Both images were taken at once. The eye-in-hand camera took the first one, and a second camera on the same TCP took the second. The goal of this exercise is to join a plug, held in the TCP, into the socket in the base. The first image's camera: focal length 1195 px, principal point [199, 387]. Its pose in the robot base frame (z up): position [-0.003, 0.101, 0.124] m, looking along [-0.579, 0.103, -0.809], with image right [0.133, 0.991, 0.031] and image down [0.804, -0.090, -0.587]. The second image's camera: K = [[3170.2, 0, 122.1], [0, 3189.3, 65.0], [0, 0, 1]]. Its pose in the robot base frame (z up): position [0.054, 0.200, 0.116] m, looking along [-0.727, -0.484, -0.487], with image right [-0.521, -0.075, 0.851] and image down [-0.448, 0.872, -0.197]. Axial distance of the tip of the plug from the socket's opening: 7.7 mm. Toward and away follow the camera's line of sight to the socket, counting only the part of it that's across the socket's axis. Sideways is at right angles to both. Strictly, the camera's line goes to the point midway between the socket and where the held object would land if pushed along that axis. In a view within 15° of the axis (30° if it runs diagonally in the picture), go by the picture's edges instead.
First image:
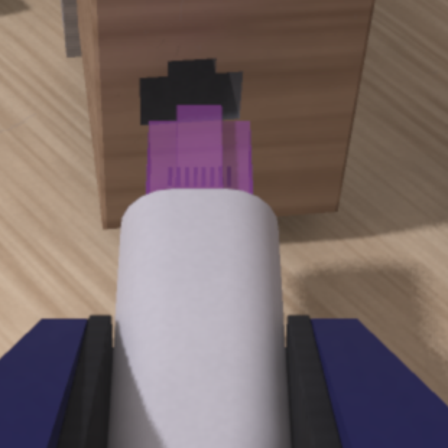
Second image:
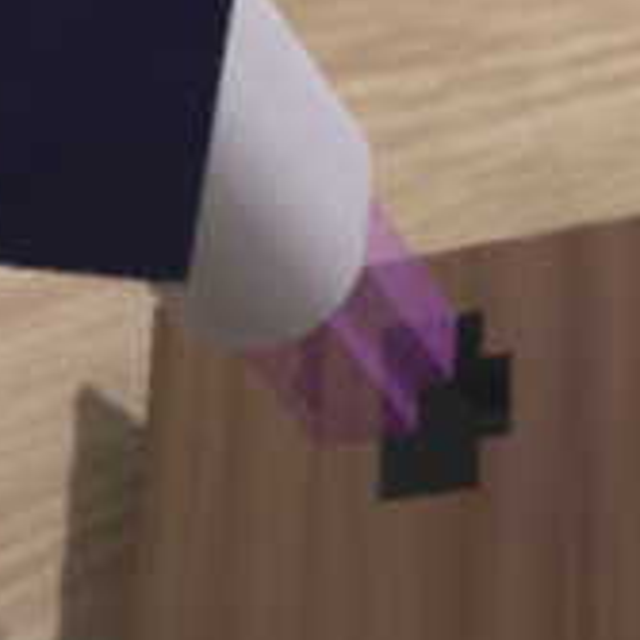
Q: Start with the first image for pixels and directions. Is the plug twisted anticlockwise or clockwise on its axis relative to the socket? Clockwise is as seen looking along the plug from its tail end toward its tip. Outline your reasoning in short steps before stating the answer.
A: Across its tip, its midline runs from [150, 142] to [249, 142]
Matched to the socket, that would run from [150, 141] to [249, 143]
So it's rolled about 2° anticlockwise
Answer: anticlockwise
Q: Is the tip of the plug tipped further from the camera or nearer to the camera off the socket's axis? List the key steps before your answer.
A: If it were straight, the plug would be seen about 43° from end-on
It's seen about 39° from end-on
Its tail end leans 43 - 39 = 4° nearer to the camera, so its tip points further from the camera
Answer: further
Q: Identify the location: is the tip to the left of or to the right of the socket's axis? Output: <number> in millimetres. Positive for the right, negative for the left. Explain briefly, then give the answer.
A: Tip at [199, 142], socket at [190, 98]
Gap along the axis ≈ 7.7 mm
Pushed straight in, it lands at [191, 99]
Its miss has a component of 0.2 px to the right
Scale that way ≈ 8.29 px/mm
Offset = 0.2 / 8.29 = 0.0 mm
Answer: 0.0
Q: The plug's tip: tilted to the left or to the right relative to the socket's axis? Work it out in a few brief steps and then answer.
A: Tip at [199, 142]
30 mm back along its center line: [199, 331]
If it were straight, that would be at [238, 342]
The difference has a component of 36.0 px to the left
At about 9.83 px/mm, that's 36.0 / 9.83 = 3.7 mm
Its tail end leans asin(3.7 / 30) = 7° that way, so its tip points to the right
Answer: right
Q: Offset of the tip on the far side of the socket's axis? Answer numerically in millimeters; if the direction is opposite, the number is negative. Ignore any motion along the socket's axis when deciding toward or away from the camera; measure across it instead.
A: 0.0
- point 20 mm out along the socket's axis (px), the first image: [214, 218]
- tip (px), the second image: [374, 361]
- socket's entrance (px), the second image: [429, 406]
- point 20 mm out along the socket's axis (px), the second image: [279, 282]
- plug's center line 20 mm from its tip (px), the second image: [239, 186]
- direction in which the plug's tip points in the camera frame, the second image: [0.45, 0.57, 0.68]
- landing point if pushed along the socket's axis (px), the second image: [428, 406]
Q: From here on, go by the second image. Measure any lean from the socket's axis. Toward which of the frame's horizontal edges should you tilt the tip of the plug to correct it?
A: Toward the top edge
